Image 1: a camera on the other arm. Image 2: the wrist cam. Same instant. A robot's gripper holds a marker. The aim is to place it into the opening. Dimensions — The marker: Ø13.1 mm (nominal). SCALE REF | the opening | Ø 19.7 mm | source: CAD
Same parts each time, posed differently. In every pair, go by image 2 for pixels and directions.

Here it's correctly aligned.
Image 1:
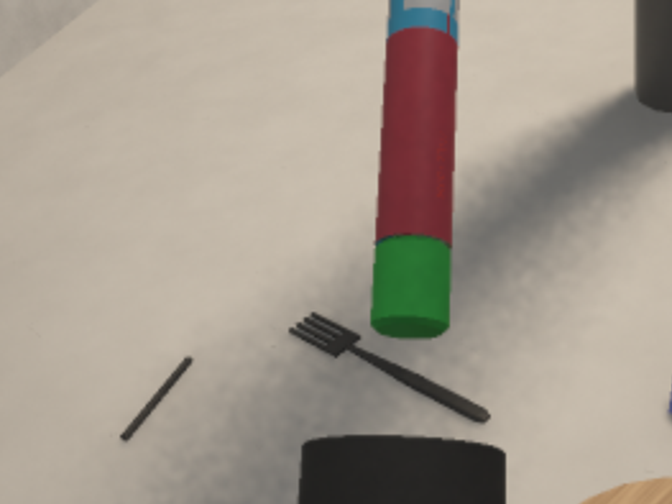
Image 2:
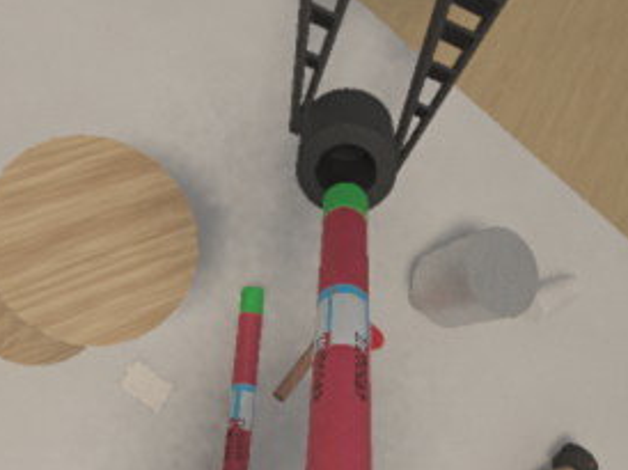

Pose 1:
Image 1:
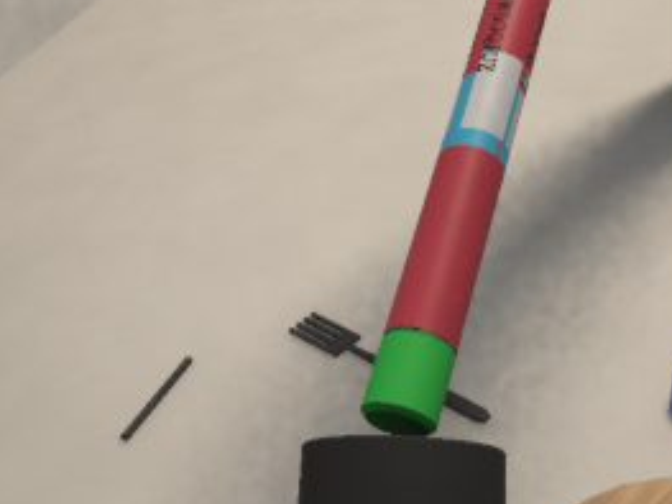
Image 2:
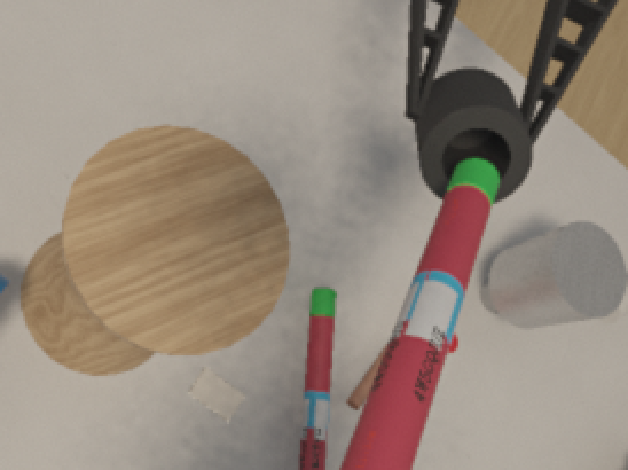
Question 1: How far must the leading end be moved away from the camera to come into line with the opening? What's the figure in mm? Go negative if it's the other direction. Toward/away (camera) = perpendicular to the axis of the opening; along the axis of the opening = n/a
-3
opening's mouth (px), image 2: (476, 159)

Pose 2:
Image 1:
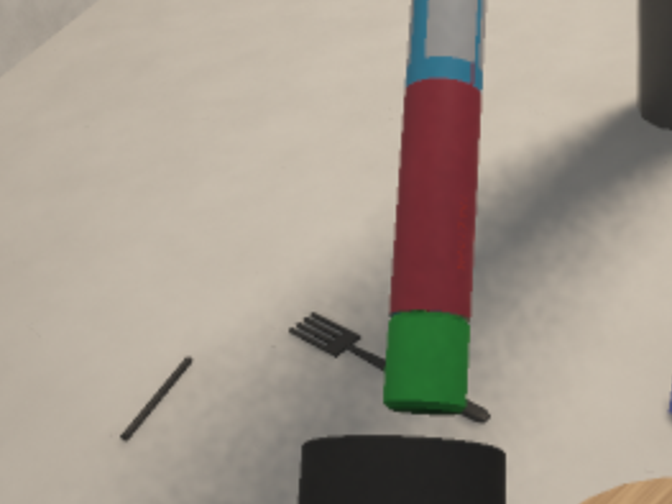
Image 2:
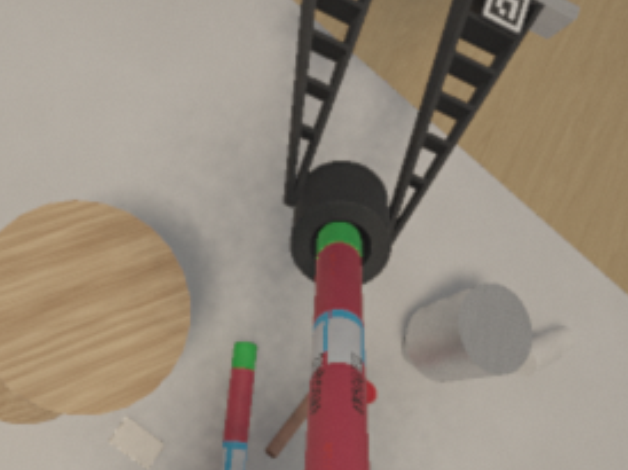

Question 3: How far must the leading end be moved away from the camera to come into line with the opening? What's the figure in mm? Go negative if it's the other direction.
6
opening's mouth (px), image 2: (340, 247)

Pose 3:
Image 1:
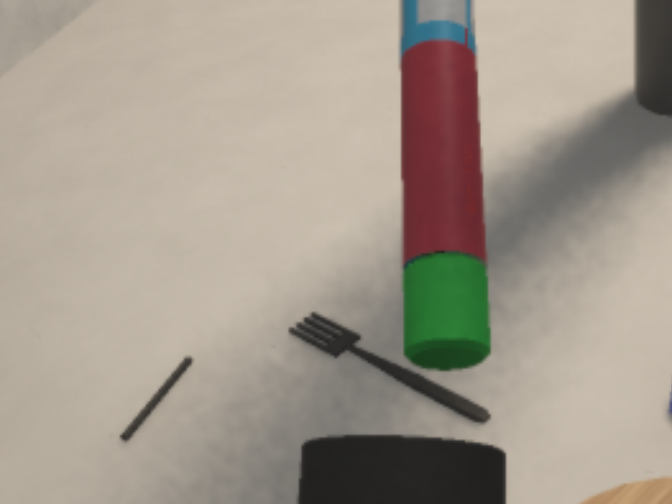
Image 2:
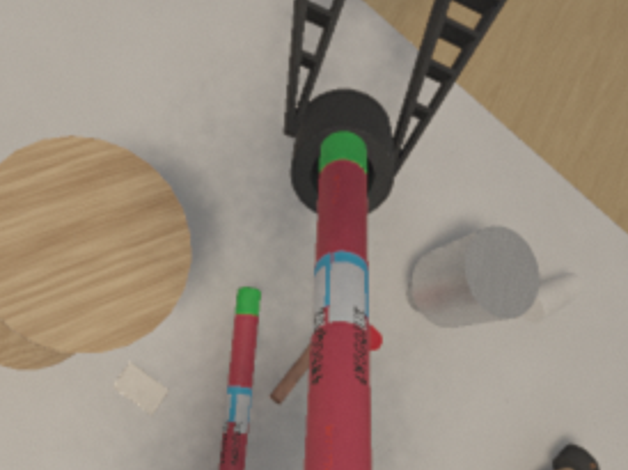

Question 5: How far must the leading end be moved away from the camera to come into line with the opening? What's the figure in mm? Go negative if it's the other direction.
15
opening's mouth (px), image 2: (342, 175)

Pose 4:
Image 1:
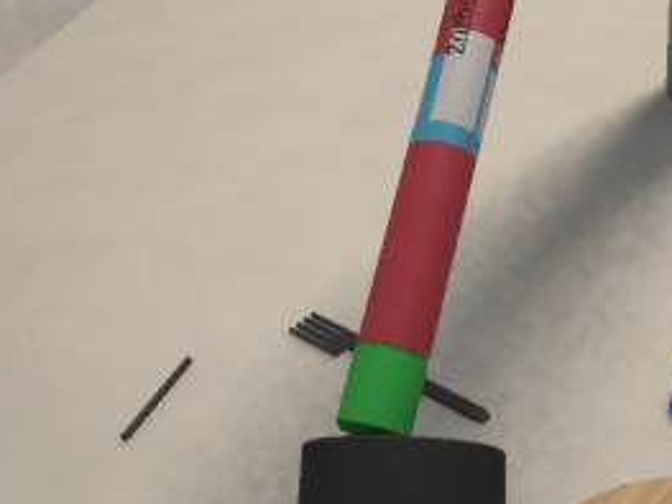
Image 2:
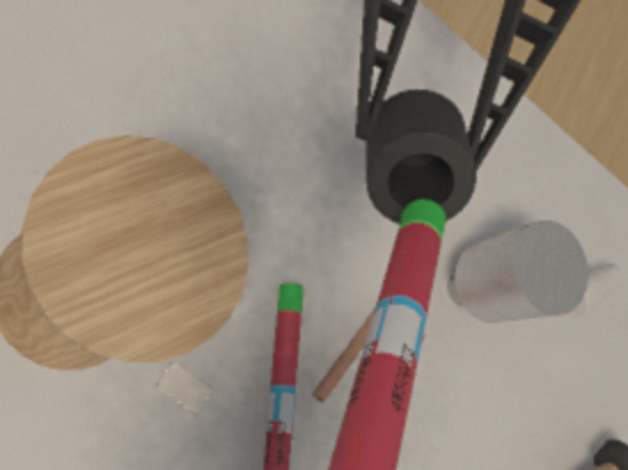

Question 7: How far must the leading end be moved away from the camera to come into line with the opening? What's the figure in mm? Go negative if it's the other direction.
-11
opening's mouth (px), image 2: (421, 182)

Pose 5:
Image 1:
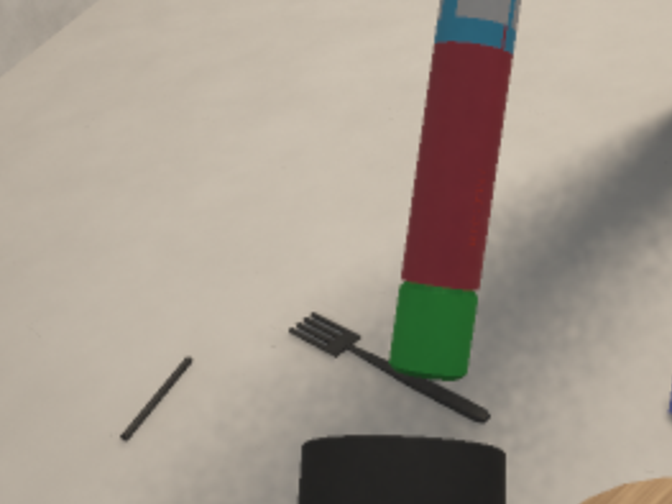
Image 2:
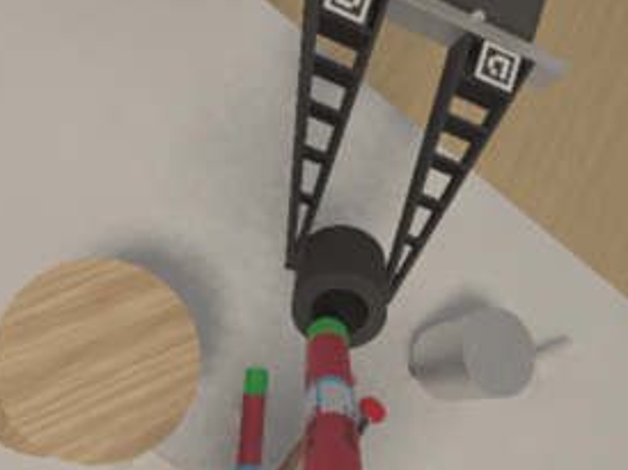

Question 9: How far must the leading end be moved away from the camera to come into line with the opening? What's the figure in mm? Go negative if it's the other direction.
0
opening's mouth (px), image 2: (339, 312)
